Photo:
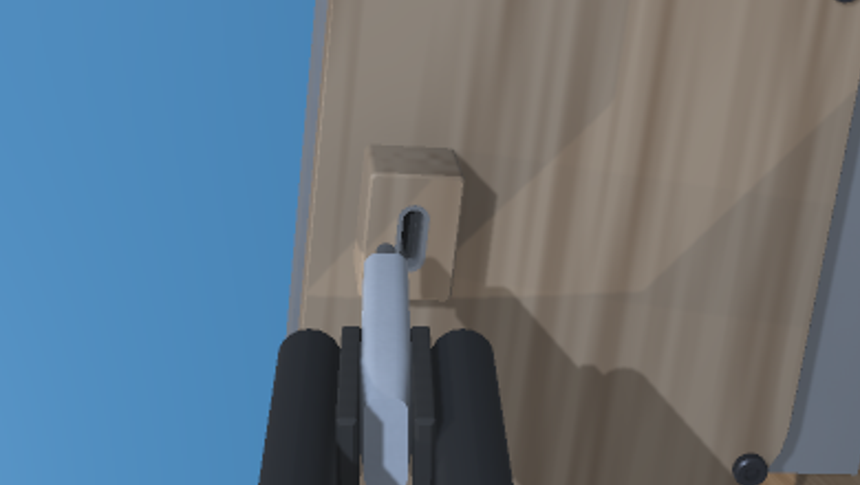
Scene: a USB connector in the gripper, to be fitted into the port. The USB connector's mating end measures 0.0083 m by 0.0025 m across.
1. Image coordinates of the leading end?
(385, 271)
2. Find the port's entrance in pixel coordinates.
(411, 239)
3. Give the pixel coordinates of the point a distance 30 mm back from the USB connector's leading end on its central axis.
(385, 407)
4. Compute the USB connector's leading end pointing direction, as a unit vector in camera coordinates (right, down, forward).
[0.00, -0.22, 0.98]
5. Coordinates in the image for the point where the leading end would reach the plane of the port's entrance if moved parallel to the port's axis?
(378, 232)
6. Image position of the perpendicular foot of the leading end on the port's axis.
(420, 278)
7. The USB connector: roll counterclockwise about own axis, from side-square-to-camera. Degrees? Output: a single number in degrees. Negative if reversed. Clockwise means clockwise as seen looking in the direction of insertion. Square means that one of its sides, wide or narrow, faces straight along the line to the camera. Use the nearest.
0
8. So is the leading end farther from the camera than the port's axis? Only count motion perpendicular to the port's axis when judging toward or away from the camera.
no
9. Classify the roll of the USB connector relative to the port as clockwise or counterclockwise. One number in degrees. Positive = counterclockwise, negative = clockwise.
5
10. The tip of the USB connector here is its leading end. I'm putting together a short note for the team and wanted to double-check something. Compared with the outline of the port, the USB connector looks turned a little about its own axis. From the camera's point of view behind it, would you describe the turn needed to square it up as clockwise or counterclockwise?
Clockwise
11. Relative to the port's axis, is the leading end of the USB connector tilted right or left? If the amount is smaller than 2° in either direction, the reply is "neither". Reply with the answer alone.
right
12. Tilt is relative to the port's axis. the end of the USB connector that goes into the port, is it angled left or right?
right
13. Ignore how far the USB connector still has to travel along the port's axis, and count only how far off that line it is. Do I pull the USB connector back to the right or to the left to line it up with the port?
right
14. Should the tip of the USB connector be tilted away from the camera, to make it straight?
No
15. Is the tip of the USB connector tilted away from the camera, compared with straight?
Yes
